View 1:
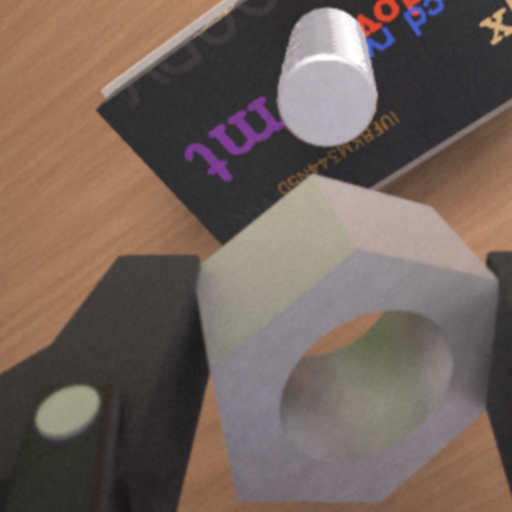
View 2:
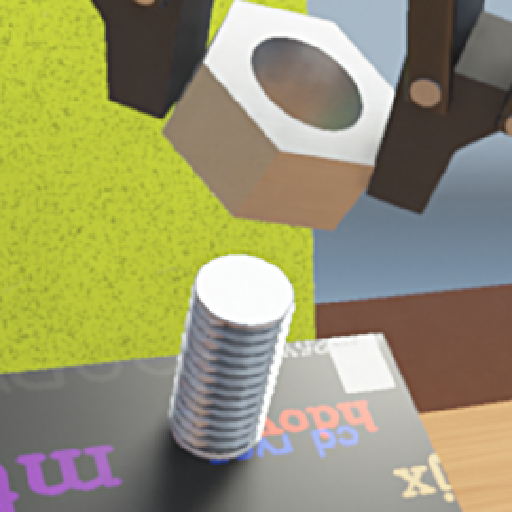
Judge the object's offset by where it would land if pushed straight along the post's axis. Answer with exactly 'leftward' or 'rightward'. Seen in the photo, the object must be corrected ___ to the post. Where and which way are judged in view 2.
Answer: rightward
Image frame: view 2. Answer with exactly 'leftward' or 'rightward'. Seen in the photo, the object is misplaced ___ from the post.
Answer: leftward
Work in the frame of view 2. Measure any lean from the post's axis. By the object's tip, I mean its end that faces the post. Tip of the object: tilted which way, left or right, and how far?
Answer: 17.0° to the left
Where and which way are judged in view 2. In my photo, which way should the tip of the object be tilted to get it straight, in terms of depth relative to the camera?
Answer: Toward the camera
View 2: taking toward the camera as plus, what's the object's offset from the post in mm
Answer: +10.5 mm
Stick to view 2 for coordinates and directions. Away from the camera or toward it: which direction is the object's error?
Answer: Toward the camera.
